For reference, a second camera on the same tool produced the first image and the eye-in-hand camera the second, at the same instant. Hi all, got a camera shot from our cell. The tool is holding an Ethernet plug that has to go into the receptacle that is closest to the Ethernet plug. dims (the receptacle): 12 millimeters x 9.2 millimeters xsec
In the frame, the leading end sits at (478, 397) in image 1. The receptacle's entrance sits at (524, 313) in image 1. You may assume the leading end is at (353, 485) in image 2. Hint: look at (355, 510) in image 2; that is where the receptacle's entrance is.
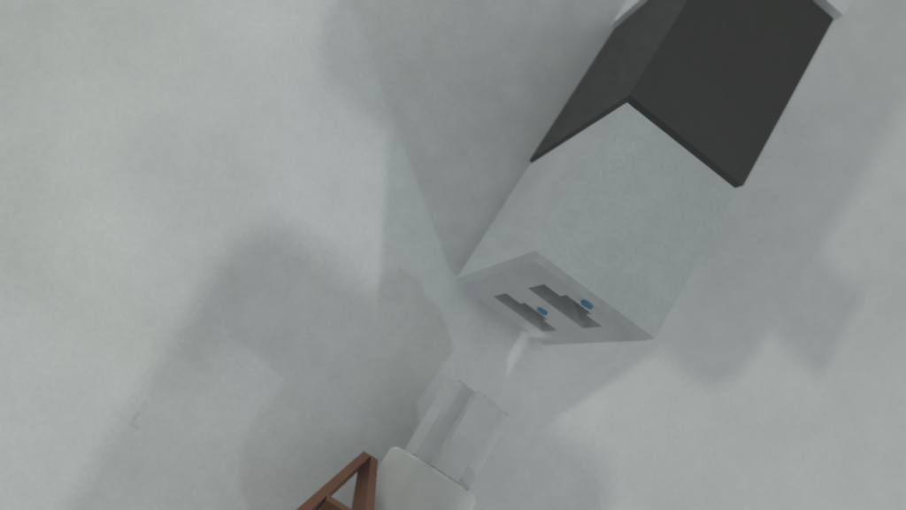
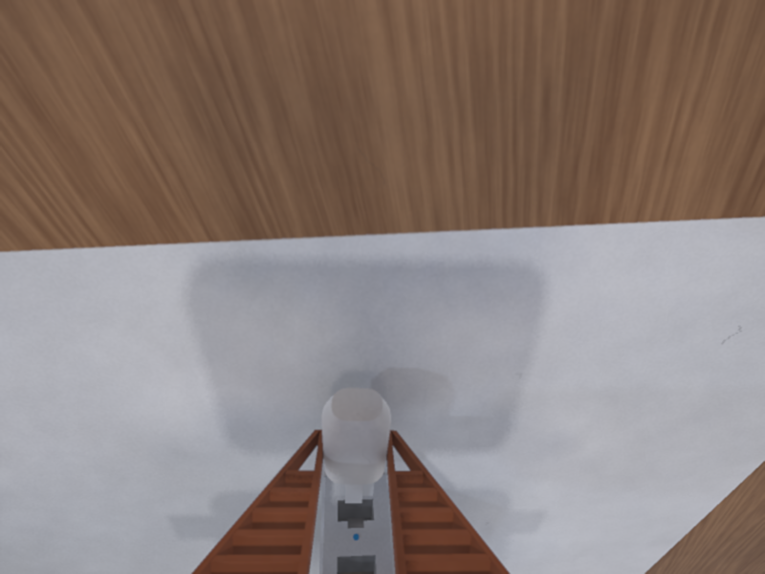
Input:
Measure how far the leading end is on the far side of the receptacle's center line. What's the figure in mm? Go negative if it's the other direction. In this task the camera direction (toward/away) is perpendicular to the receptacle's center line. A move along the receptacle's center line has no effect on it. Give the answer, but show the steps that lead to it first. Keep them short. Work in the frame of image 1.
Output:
Image 1: leading end at (478, 397), receptacle at (524, 313)
Image 2: leading end at (353, 485), receptacle at (355, 510)
Let g be the gap along the axis, d the offset away from image 1's camera, and s the offset to the right in image 1
s ≈ 0.7 mm
In image 1 it looks 17.3 mm out along the axis: 0.97 g + 0.25 d = 17.3
In image 2 it looks 6.9 mm out along the axis: 0.39 g + 0.87 d - 0.31 s = 6.9
Solving: g = 17.8 mm, d = 0.2 mm
So: 0.2
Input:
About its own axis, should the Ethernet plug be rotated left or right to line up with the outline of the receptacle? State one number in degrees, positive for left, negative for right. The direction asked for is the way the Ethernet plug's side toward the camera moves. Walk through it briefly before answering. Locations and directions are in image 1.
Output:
Across its leading end, its midline runs from (453, 380) to (503, 415)
Matched to the receptacle, that would run from (452, 380) to (503, 415)
So it's rolled about 2° right
So: 2
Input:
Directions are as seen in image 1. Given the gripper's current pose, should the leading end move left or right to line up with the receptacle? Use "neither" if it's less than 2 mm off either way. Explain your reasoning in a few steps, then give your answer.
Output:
Leading end at (478, 397), receptacle at (524, 313)
Gap along the axis ≈ 17.8 mm
Pushed straight in, it lands at (528, 315)
Its miss has a component of 4.0 px right
Scale that way ≈ 5.42 px/mm
Offset = 4.0 / 5.42 = 0.7 mm
So: neither
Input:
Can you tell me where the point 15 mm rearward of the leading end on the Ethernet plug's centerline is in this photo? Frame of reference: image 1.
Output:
(434, 471)
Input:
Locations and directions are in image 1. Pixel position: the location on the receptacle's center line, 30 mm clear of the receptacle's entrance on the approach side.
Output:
(439, 454)
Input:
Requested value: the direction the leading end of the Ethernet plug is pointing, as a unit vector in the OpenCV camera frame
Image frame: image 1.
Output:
[0.52, -0.80, 0.31]
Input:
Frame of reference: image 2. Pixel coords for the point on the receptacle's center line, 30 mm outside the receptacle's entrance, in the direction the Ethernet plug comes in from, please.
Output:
(357, 466)
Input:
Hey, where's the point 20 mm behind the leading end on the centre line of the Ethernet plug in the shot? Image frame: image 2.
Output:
(355, 455)
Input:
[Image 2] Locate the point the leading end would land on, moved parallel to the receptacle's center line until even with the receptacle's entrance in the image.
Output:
(353, 509)
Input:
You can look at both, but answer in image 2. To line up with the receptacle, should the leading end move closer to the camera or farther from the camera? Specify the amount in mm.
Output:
0.1 mm closer
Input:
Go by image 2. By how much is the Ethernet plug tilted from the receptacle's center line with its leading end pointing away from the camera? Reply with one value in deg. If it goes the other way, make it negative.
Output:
3
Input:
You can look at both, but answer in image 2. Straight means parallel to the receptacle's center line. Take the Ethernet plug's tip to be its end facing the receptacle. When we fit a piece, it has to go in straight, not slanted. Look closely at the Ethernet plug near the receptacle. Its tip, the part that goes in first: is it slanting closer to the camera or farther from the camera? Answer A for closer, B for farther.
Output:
B
